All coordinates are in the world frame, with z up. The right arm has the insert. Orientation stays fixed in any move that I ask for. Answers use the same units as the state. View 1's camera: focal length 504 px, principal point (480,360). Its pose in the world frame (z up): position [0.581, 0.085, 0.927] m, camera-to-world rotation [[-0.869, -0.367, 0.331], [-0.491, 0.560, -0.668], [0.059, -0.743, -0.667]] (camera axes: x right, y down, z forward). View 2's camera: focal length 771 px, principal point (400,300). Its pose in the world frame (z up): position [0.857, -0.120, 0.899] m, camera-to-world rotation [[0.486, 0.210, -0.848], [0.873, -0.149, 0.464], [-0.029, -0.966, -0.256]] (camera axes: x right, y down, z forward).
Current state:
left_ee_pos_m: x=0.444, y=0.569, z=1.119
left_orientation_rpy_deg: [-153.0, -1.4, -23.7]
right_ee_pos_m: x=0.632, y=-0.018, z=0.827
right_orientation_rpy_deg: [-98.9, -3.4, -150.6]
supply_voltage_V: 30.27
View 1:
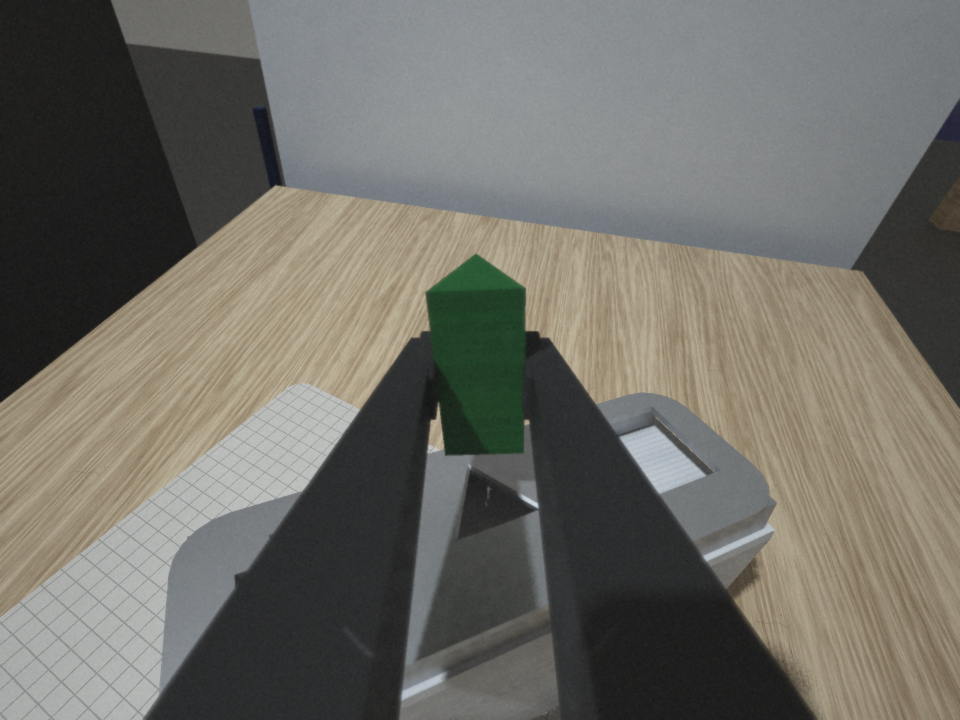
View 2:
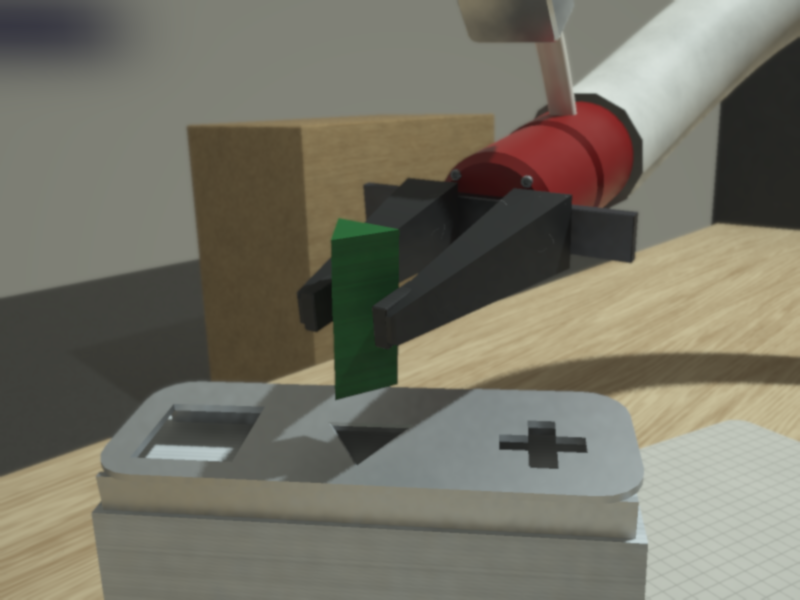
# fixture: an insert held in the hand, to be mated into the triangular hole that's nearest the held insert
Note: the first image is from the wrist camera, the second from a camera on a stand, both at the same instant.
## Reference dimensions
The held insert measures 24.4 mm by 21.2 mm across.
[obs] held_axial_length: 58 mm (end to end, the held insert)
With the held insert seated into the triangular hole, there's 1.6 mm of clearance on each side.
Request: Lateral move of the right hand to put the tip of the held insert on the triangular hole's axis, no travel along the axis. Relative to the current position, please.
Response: x=-0.004, y=0.003, z=0.001
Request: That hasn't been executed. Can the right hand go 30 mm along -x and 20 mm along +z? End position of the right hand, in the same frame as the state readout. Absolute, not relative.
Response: x=0.602, y=-0.018, z=0.847
